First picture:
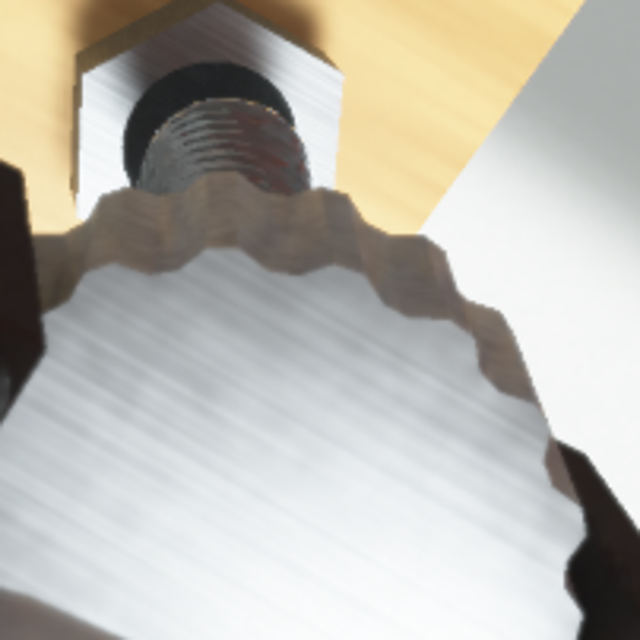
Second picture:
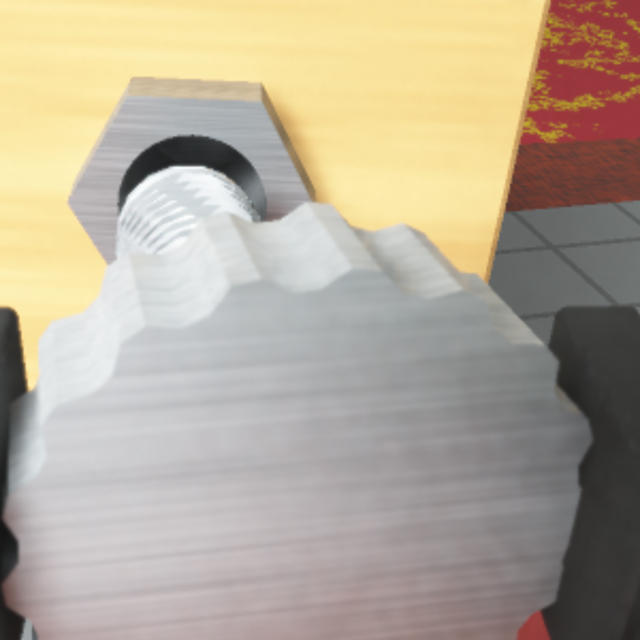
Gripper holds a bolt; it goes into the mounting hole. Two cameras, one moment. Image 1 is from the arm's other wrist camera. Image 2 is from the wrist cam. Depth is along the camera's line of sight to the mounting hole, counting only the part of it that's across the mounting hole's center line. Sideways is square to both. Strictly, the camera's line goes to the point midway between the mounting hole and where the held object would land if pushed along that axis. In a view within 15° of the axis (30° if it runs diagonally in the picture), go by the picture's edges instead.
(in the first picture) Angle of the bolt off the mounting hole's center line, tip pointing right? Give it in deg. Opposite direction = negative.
10.1
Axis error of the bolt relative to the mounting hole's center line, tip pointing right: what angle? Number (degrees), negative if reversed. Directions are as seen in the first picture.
10.1
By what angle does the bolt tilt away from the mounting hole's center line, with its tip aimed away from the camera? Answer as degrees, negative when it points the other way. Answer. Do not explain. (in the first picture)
6.4
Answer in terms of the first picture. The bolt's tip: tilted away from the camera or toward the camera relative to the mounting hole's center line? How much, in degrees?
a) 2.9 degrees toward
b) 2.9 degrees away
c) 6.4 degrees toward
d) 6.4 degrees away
d
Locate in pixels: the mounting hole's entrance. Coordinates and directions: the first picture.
[209, 145]
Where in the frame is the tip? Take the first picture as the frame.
[227, 175]
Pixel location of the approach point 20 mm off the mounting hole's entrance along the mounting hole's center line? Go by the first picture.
[246, 215]
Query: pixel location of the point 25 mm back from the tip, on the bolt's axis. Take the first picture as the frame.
[227, 270]
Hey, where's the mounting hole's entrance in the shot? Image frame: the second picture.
[192, 208]
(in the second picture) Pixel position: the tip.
[186, 234]
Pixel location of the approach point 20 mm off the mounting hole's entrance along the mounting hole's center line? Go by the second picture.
[184, 274]
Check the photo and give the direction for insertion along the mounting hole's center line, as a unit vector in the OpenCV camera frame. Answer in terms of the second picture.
[0.03, -0.63, 0.78]
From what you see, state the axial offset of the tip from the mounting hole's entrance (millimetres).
8.6 mm
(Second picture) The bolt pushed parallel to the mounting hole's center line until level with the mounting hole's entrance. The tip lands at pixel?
[189, 208]
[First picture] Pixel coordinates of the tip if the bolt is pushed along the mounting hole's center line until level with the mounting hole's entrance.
[212, 147]
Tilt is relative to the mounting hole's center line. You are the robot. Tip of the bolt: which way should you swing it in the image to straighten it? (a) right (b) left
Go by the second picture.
a
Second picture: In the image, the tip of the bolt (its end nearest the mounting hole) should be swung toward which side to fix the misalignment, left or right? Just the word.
right
